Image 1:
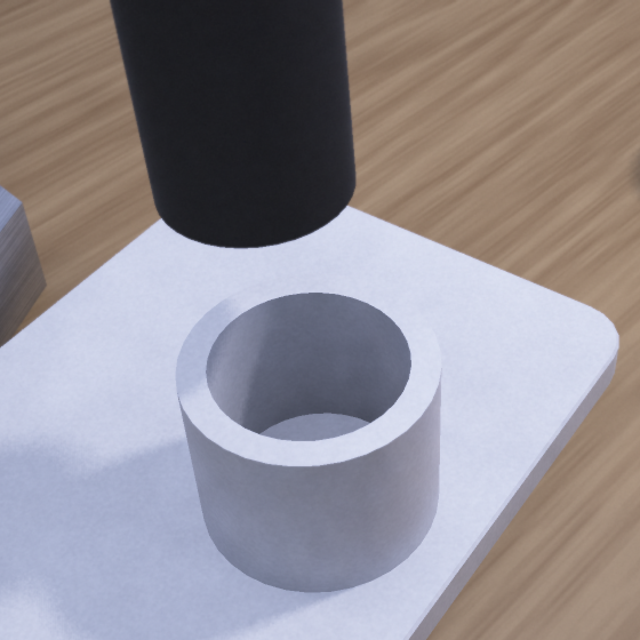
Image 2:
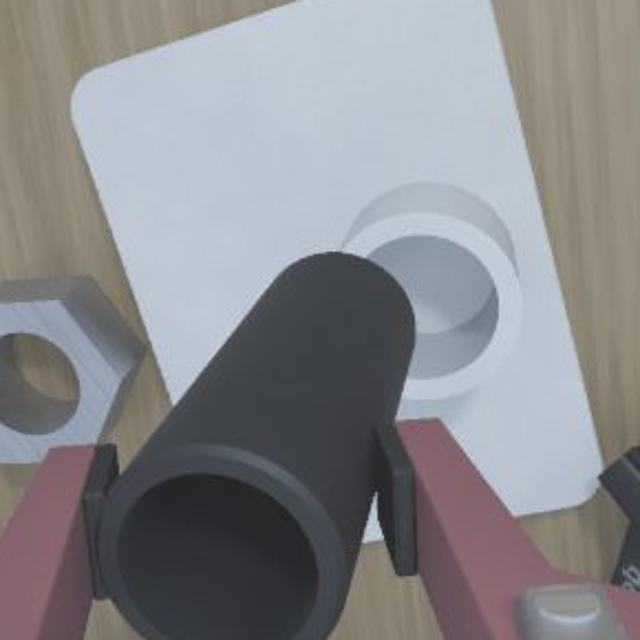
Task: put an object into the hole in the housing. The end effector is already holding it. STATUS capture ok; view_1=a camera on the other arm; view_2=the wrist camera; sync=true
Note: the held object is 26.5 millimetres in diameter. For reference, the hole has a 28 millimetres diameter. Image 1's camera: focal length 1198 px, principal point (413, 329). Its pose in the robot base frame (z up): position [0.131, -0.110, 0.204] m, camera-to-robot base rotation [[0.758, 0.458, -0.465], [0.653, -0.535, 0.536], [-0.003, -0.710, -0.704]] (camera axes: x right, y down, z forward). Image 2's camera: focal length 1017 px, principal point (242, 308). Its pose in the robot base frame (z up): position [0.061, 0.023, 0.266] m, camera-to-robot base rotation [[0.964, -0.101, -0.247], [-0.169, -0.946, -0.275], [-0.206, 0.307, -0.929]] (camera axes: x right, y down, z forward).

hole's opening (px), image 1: (309, 362)
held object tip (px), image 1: (255, 184)
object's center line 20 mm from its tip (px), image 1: (235, 48)
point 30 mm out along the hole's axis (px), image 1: (292, 188)
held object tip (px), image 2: (336, 328)
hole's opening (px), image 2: (420, 308)
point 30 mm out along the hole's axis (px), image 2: (412, 367)
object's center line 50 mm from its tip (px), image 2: (269, 461)
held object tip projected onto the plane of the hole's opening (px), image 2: (350, 291)
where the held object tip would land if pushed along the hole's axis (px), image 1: (269, 303)
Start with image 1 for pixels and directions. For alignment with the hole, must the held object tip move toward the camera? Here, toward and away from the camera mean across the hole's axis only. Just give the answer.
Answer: yes
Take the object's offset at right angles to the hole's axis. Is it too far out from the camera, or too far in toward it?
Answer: Too far out from the camera, 13 mm.
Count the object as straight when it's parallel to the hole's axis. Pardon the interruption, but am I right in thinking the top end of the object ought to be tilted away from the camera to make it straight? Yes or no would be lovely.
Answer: No
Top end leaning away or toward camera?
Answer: away
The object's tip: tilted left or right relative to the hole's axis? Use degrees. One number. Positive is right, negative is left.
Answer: 1.3
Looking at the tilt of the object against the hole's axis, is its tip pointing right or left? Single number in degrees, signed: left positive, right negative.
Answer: -1.3
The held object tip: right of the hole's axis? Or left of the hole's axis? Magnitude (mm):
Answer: left, 5 mm
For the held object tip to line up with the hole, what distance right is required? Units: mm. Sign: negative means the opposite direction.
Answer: 5
